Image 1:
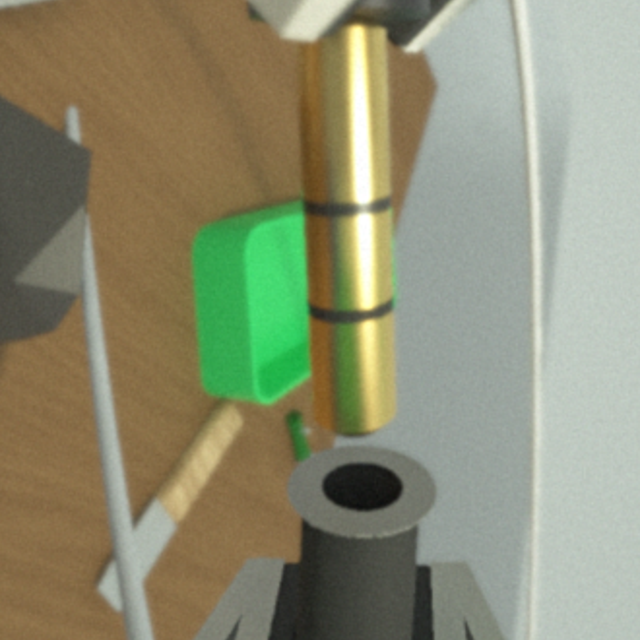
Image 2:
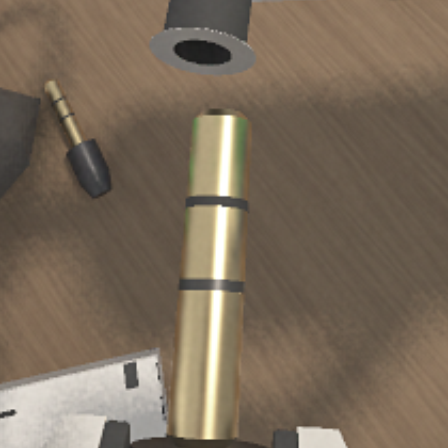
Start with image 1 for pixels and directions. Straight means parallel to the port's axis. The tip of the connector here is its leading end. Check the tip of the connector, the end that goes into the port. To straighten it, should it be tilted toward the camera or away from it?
Toward the camera
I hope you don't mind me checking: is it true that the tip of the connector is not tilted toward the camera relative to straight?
Yes
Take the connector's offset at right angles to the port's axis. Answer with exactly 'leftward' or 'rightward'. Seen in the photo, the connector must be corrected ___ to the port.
rightward
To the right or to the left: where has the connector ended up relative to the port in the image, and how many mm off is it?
To the left, 0.9 mm
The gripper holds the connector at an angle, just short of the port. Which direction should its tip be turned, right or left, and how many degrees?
Left, 5 degrees
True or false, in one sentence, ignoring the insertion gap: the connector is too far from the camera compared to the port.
False, it is not too far from the camera.
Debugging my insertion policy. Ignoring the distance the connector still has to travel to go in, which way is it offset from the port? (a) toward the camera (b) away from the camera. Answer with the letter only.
a
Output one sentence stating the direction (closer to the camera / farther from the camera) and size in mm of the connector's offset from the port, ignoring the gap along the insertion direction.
The connector is 3.1 mm closer to the camera.
